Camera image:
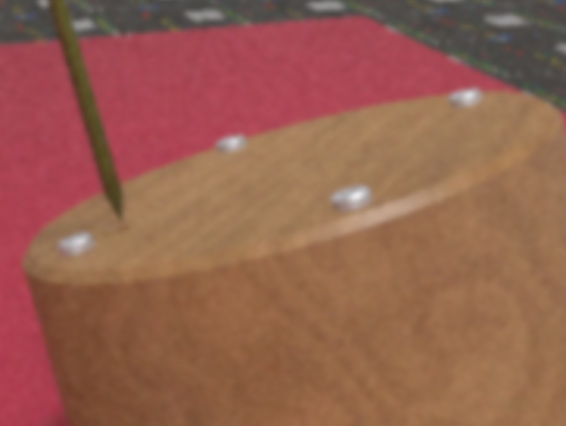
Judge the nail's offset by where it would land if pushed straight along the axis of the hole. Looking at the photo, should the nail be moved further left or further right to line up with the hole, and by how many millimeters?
Further left, 1 mm
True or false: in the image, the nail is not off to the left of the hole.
True
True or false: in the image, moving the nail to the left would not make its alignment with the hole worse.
True
